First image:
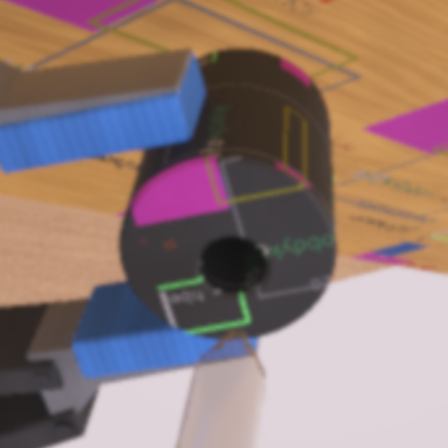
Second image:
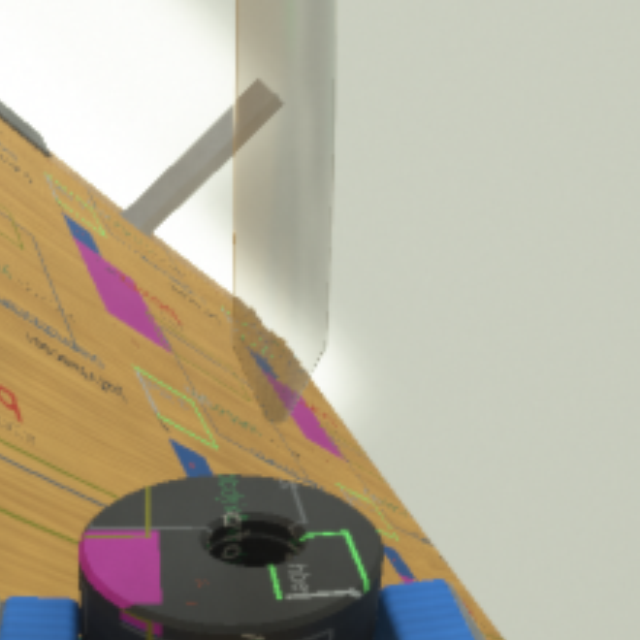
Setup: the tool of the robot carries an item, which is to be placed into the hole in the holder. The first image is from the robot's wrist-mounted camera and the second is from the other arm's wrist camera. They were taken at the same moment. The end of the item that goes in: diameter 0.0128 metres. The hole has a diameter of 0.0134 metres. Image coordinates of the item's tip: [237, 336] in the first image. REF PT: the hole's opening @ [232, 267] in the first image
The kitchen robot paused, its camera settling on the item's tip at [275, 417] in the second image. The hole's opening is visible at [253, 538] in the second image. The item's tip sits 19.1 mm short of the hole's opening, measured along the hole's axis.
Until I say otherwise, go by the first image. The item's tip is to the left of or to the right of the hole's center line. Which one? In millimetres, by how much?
2.2 mm right
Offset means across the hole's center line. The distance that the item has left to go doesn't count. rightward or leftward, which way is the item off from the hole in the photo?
rightward
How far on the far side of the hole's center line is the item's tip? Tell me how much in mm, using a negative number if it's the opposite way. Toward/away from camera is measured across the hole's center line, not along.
1.8
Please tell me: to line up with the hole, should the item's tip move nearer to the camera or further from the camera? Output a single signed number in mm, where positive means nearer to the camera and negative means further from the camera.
1.8
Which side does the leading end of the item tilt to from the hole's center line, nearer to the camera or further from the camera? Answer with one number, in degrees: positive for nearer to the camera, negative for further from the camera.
1
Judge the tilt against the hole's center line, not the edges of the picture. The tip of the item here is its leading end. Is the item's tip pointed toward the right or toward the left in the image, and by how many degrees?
Toward the right, 3°
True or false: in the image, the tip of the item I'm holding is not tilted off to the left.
True
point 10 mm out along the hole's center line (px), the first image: [229, 297]
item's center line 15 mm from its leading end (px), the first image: [227, 391]
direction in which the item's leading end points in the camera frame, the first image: [0.06, -0.45, 0.89]
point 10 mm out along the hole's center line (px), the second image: [256, 479]
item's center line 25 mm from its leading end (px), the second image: [282, 248]
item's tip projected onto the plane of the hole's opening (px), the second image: [269, 532]
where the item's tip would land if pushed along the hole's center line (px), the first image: [243, 276]
